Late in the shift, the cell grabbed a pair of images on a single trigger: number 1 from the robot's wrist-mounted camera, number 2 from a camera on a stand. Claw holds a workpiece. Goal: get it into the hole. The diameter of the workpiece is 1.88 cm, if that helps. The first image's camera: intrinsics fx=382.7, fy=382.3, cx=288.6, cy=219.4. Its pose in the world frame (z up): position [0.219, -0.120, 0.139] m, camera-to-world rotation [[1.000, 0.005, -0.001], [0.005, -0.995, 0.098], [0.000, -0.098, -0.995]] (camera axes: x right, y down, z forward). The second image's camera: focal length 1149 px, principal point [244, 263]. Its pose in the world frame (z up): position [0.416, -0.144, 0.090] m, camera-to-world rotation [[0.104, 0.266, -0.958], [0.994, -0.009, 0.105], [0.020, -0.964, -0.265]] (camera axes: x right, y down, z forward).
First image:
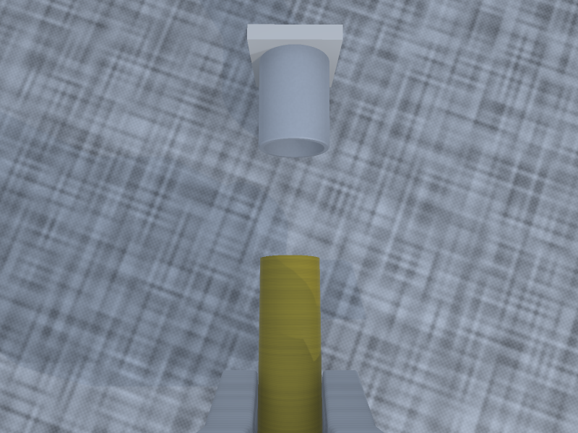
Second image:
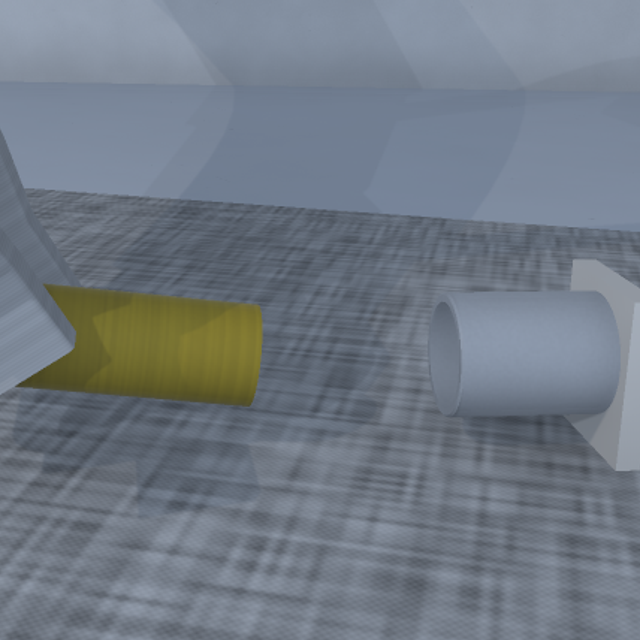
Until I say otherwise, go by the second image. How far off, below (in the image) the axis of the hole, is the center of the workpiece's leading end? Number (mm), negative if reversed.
0

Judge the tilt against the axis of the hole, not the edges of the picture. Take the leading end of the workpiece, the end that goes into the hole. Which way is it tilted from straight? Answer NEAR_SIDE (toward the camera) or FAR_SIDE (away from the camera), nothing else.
FAR_SIDE

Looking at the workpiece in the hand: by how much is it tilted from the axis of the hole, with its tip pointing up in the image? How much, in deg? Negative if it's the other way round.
-6.2

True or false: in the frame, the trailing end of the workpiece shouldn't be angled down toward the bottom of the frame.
False

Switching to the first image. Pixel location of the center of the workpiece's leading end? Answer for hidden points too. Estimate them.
[289, 258]

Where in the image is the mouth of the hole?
[294, 148]

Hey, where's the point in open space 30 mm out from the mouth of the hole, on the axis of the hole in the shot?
[293, 241]

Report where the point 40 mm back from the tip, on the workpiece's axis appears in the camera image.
[289, 394]

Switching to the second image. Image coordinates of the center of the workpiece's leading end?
[252, 355]

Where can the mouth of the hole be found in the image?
[443, 354]

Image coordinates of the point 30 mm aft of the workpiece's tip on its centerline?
[88, 340]

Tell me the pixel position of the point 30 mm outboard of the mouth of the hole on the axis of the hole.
[283, 357]

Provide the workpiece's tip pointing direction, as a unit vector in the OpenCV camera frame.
[0.98, 0.10, 0.14]

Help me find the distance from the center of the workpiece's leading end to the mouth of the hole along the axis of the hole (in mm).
36 mm

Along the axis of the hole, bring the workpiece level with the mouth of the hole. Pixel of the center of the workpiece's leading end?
[442, 352]

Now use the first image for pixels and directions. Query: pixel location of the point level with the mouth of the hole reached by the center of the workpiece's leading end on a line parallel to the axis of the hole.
[290, 148]
